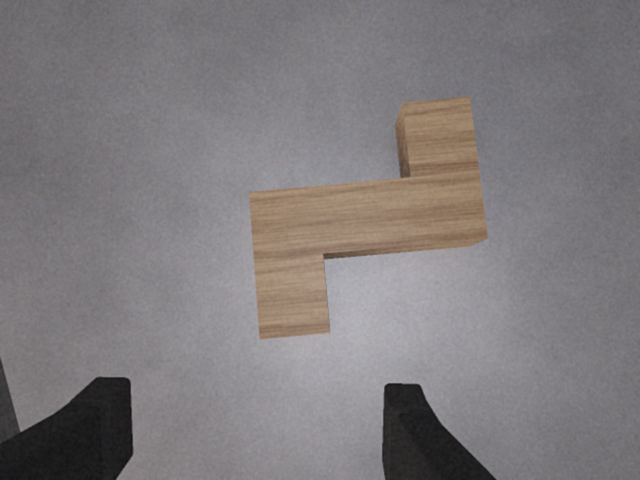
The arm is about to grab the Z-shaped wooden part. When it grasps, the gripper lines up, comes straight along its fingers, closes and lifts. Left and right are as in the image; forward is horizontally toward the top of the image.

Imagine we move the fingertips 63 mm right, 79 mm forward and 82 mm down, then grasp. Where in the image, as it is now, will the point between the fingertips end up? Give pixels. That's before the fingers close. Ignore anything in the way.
[430, 193]

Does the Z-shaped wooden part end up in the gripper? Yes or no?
No

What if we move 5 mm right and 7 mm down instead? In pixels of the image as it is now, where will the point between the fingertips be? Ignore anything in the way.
[277, 415]

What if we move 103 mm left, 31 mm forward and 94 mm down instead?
[58, 305]
